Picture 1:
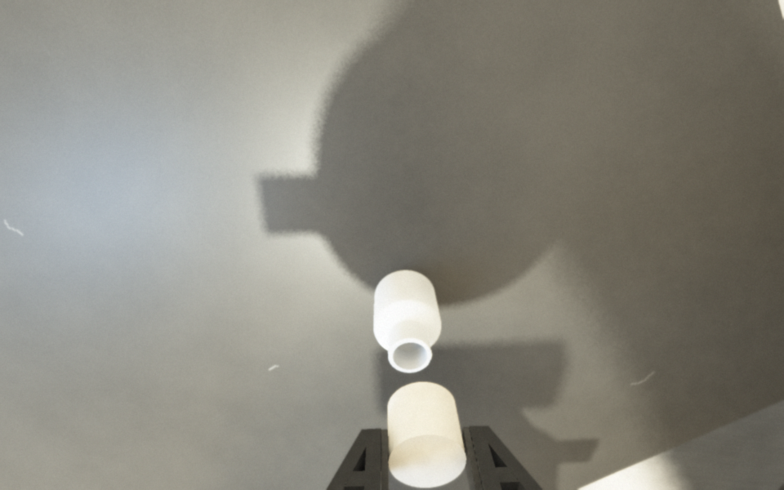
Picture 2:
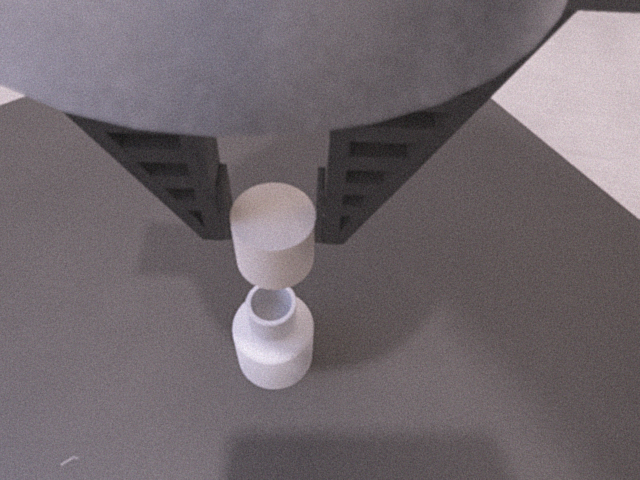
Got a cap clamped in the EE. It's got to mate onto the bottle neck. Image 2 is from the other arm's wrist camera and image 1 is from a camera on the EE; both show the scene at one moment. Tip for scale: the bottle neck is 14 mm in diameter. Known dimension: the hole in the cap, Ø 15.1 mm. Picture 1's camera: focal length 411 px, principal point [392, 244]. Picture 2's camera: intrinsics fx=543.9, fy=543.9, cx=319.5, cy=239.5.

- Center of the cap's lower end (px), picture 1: [421, 407]
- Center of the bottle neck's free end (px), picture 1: [410, 356]
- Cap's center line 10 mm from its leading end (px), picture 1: [424, 437]
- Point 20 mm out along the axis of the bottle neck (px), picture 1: [414, 404]
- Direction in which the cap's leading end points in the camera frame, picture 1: [-0.02, -0.43, 0.90]
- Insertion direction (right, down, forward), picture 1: [-0.02, -0.43, 0.90]
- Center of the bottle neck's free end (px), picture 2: [271, 302]
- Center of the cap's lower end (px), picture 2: [275, 257]
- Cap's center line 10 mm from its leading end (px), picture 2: [274, 233]
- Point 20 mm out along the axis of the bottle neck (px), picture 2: [267, 263]
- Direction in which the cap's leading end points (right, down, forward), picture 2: [-0.03, 0.57, 0.82]
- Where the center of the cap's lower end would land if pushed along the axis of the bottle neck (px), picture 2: [278, 299]
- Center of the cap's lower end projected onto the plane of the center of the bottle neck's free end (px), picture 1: [415, 354]

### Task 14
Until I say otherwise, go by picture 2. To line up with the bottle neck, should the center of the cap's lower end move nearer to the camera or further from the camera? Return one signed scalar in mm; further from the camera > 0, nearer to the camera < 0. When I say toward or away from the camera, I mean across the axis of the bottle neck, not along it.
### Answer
-0.6
